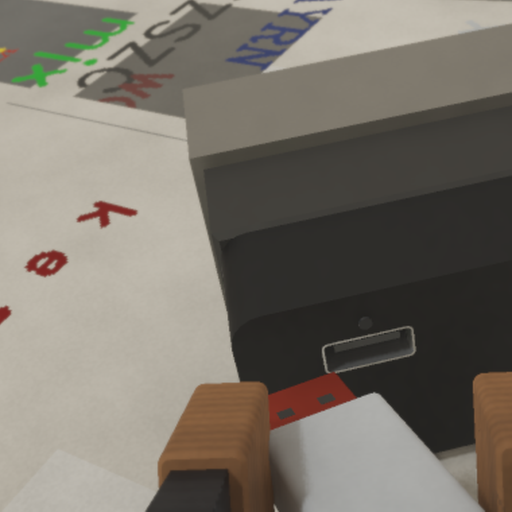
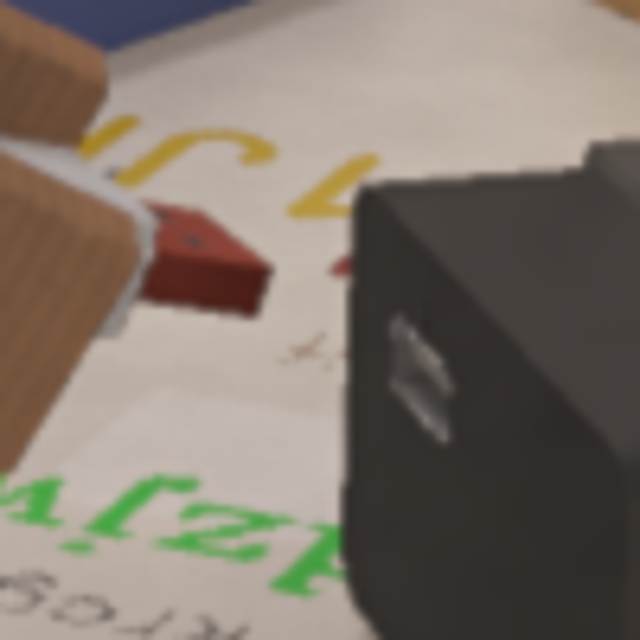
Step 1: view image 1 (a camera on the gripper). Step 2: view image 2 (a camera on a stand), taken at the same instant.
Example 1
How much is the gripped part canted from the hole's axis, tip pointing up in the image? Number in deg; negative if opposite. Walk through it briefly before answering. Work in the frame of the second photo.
Tip at (230, 264)
10 mm back along its center line: (120, 248)
If it were straight, that would be at (102, 274)
The difference has a component of 24.2 px up in the image
At about 13.31 px/mm, that's 24.2 / 13.31 = 1.8 mm
Its rear end leans asin(1.8 / 10) = 10° that way, so its tip points down in the image
Answer: -10
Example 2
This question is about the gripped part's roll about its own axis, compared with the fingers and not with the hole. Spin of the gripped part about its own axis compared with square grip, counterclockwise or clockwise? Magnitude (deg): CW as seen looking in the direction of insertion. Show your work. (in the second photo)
Across its tip, its midline runs from (221, 291) to (240, 237)
Square in the fingers, that would run from (220, 290) to (241, 239)
So it's rolled about 7° counterclockwise
Answer: 7° counterclockwise
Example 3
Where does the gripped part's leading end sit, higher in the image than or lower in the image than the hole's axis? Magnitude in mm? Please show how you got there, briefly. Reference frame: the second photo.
Tip at (230, 264), hole at (421, 379)
Gap along the axis ≈ 11.6 mm
Pushed straight in, it lands at (376, 253)
Its miss has a component of 128.7 px up in the image
Scale that way ≈ 13.13 px/mm
Offset = 128.7 / 13.13 = 9.8 mm
Answer: 9.8 mm higher
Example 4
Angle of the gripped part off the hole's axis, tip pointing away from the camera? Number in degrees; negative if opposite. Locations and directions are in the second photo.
19
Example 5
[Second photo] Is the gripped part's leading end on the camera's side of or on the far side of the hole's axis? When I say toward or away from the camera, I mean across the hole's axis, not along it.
far side
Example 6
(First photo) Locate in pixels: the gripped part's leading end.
(294, 401)
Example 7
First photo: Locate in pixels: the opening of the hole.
(369, 350)
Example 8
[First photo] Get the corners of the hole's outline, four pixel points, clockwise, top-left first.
(323, 346), (410, 326), (413, 353), (328, 373)
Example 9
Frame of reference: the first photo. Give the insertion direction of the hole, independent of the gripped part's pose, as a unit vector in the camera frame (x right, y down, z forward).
[-0.18, -0.48, 0.86]
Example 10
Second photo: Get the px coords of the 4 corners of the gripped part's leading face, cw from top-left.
(202, 208), (278, 267), (260, 322), (184, 261)
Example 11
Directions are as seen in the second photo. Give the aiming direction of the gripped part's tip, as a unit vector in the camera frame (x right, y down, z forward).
[0.74, 0.11, 0.66]
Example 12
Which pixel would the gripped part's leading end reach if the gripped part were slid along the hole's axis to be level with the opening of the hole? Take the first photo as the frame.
(282, 338)
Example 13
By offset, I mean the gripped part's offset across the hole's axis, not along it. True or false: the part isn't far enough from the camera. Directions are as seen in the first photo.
True
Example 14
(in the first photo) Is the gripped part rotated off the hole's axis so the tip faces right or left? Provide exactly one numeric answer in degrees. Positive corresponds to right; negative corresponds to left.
-14
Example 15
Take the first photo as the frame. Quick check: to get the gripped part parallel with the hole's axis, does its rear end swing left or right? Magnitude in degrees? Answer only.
14° left
